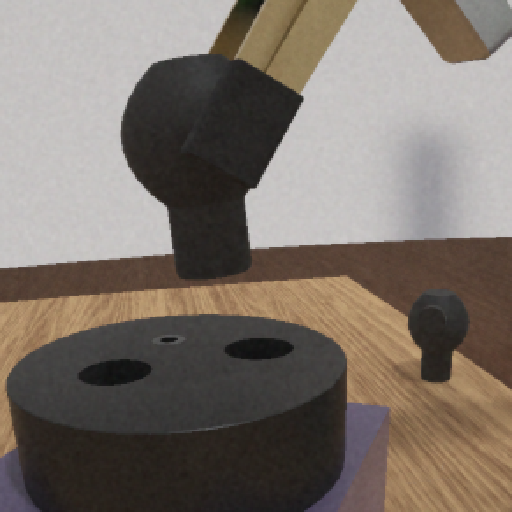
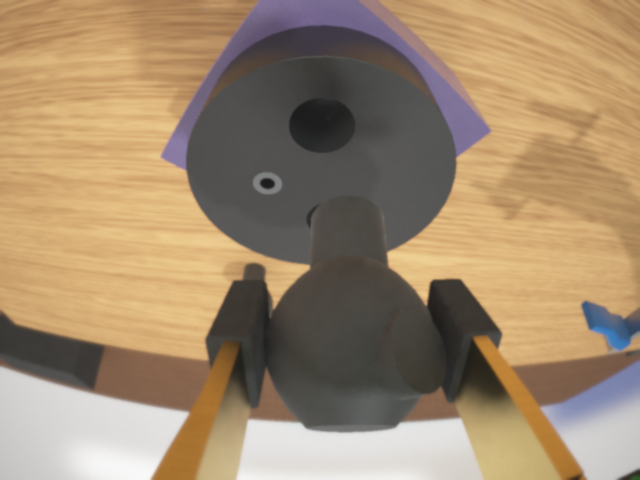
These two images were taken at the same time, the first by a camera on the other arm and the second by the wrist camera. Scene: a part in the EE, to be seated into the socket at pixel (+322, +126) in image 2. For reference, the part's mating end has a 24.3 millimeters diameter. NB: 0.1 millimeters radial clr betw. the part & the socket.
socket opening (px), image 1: (258, 348)
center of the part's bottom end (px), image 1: (214, 271)
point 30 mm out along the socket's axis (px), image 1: (255, 264)
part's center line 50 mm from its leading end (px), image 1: (194, 114)
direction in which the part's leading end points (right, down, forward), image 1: [0.12, 0.95, 0.29]
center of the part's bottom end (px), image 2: (347, 218)
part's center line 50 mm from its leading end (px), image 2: (350, 366)
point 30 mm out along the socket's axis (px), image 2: (322, 180)
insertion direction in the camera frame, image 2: [0.00, -0.77, 0.64]
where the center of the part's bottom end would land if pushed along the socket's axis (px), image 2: (343, 161)
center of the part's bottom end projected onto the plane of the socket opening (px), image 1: (219, 362)

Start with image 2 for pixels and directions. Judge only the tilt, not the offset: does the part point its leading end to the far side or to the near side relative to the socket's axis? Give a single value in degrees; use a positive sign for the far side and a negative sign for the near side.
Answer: -4

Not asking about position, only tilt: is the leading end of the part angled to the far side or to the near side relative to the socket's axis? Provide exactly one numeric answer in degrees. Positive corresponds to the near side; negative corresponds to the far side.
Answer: 4

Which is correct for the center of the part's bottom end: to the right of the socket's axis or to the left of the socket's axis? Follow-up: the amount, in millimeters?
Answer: right, 8 mm

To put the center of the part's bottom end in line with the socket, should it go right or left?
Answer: left

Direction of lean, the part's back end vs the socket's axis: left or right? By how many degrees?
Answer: left, 1°

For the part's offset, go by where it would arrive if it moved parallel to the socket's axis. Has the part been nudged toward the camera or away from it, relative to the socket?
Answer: Away from it

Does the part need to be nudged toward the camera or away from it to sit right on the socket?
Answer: Toward it
